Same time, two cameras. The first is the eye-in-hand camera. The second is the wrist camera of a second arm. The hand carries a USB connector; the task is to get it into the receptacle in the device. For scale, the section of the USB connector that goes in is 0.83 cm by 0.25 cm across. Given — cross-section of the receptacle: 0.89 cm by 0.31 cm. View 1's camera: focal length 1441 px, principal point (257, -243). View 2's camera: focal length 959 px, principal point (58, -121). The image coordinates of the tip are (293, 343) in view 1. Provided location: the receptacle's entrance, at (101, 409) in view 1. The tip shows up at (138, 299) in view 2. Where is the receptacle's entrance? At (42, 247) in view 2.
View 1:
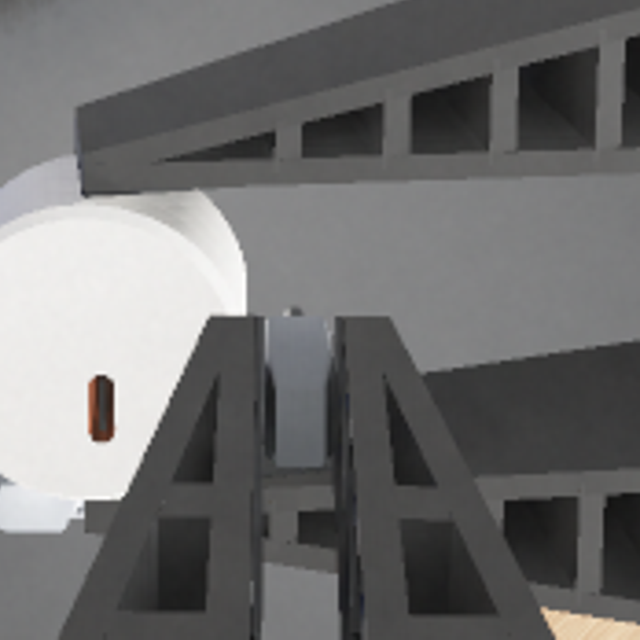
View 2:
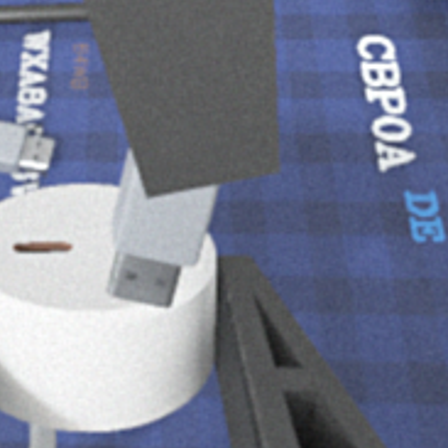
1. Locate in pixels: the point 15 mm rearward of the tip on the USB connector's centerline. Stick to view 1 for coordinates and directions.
(297, 387)
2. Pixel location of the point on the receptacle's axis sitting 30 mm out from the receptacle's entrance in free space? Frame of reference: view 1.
(68, 587)
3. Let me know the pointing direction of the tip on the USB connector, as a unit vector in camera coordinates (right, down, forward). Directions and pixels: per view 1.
[0.00, 0.10, 1.00]
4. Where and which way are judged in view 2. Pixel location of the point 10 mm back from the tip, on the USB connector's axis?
(158, 223)
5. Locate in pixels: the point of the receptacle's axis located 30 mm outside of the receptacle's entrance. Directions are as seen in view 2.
(39, 47)
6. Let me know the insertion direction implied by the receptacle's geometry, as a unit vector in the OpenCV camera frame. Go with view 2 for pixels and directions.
[0.01, 0.99, 0.15]
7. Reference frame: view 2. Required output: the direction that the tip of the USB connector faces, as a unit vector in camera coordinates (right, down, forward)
[-0.22, 0.96, 0.14]
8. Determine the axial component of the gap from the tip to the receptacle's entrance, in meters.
0.0059
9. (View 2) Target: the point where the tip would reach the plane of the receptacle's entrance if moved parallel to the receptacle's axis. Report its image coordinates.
(138, 343)
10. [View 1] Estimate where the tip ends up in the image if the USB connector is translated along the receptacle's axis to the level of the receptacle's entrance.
(292, 316)
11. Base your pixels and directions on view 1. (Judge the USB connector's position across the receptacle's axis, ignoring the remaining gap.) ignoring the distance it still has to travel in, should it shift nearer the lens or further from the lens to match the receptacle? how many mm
further from the lens, 13.8 mm
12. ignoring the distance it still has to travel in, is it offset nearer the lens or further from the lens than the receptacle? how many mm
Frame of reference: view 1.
nearer the lens, 13.8 mm
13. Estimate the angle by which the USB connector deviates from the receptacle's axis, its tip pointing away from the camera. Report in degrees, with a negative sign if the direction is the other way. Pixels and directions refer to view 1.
14
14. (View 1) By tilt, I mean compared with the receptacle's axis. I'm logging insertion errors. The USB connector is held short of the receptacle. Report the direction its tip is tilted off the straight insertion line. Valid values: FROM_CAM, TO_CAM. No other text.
FROM_CAM
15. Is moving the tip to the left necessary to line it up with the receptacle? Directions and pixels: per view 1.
yes
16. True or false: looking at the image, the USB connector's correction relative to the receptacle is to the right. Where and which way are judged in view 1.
False
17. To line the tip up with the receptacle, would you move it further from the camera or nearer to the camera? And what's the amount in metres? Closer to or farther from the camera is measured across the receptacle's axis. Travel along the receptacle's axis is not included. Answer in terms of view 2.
0.0224 m further
